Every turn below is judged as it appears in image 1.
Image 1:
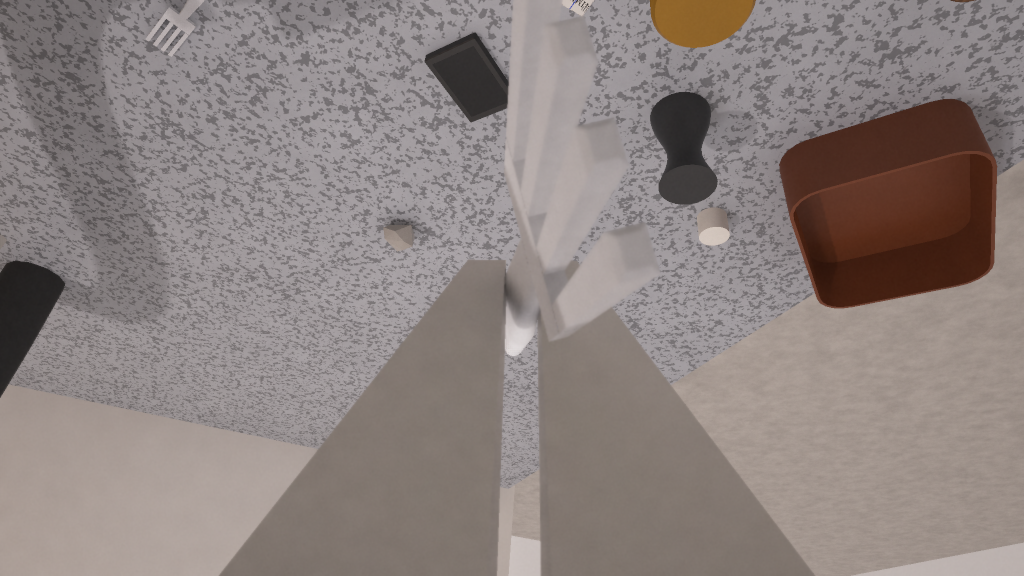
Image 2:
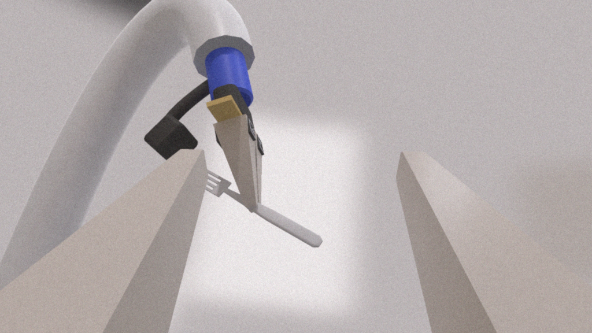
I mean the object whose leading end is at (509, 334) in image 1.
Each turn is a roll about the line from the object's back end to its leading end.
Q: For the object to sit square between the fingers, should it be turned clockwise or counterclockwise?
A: Clockwise
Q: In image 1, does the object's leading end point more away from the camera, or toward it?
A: Away
